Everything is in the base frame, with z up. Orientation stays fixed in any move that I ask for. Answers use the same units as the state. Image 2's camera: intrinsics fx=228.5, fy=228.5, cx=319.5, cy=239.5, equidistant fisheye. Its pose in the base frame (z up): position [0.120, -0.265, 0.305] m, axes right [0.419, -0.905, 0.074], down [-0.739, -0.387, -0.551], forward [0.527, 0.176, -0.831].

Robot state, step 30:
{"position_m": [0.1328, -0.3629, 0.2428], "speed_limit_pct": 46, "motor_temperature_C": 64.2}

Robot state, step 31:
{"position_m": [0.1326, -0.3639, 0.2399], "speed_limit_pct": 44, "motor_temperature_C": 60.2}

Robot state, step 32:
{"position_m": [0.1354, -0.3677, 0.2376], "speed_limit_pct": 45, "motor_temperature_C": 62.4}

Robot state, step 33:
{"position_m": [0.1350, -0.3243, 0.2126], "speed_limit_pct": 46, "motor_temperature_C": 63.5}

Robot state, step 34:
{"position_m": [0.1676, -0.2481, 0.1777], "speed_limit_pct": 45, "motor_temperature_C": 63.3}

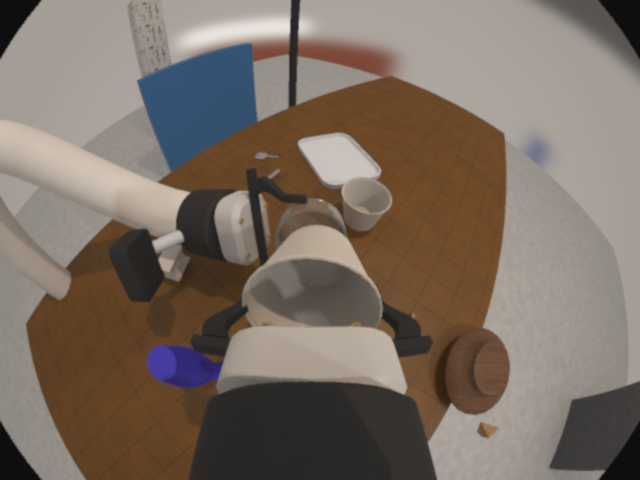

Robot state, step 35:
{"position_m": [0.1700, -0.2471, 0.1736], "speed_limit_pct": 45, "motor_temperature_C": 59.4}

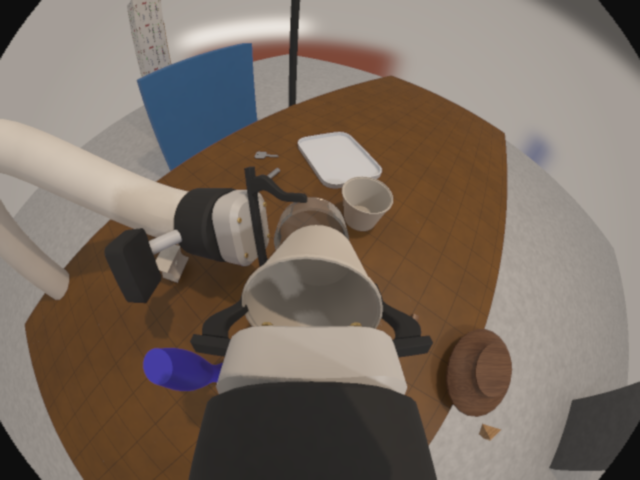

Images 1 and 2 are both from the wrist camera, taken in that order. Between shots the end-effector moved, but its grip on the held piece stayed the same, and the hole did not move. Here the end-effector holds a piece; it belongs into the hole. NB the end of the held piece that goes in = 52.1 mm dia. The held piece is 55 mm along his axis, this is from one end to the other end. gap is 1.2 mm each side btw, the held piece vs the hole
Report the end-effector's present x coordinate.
0.1700 m
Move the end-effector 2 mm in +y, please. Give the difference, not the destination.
[0.0000, 0.0020, 0.0000]
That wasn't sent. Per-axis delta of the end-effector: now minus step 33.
[0.0350, 0.0772, -0.0390]
